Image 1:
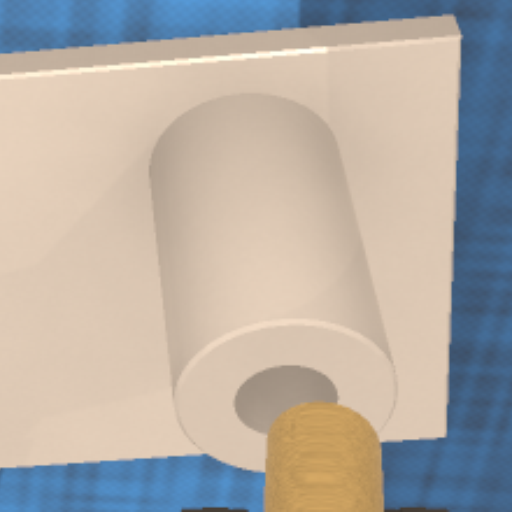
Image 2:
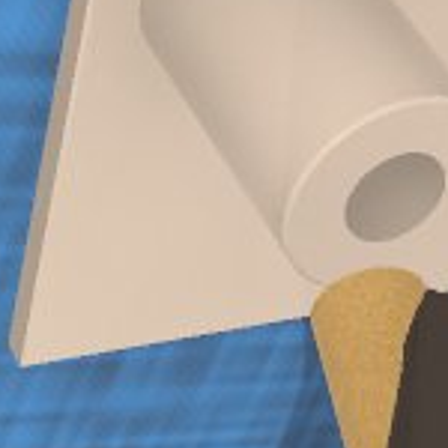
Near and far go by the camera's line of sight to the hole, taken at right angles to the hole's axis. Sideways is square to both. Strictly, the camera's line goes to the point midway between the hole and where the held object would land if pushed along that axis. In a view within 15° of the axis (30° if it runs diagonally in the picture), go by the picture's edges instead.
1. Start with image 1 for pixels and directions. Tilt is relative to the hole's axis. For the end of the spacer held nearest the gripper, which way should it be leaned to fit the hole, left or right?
right

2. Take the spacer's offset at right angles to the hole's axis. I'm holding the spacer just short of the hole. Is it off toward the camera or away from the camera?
It's off toward the camera.

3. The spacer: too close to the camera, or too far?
Too close

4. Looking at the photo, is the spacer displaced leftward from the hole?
No

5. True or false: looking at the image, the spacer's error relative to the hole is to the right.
True

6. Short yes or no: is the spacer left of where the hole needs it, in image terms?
No

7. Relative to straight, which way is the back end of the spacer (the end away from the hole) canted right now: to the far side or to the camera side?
Camera side

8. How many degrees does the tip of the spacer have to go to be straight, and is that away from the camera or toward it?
12°, toward the camera
